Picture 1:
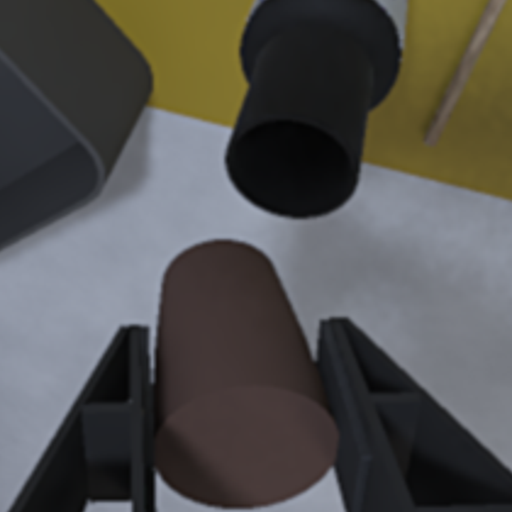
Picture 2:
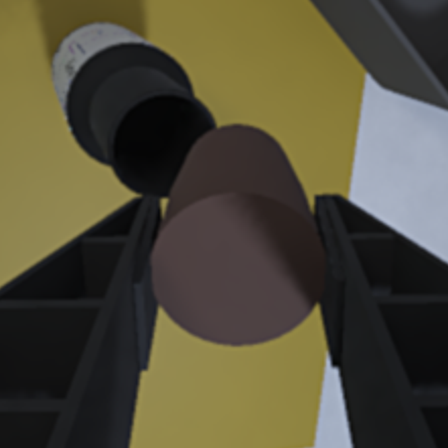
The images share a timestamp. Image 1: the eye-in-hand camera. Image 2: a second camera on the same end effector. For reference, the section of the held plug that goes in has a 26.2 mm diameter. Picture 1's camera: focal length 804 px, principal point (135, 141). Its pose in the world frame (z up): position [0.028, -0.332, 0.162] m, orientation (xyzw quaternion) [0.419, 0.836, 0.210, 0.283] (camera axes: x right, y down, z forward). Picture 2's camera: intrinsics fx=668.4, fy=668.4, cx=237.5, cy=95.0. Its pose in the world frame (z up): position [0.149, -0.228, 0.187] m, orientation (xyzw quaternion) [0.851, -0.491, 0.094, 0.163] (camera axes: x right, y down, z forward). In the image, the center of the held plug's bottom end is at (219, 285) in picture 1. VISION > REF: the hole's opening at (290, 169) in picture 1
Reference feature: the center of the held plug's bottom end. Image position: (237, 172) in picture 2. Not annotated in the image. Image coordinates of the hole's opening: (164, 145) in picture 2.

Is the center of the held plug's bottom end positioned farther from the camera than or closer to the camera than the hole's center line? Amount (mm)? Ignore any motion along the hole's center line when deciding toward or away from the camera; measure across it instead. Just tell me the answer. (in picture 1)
3.3 mm farther

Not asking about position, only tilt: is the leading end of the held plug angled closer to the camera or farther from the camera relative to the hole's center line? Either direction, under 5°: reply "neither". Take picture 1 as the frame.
Farther

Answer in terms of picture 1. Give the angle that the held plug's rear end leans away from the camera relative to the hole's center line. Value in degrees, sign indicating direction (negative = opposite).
-9

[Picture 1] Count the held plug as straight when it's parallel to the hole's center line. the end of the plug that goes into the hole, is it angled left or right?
left

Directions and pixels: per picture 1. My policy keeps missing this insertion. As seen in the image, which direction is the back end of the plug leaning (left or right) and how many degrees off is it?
Right, 17 degrees
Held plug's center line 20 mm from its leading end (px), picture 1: (231, 365)
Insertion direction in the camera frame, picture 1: [0.30, -0.59, 0.75]
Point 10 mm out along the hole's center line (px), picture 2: (174, 155)
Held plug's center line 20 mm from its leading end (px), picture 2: (237, 219)
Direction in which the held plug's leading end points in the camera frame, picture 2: [-0.01, -0.31, 0.95]
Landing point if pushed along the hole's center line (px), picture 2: (194, 133)
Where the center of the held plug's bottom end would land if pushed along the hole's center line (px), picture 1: (253, 171)
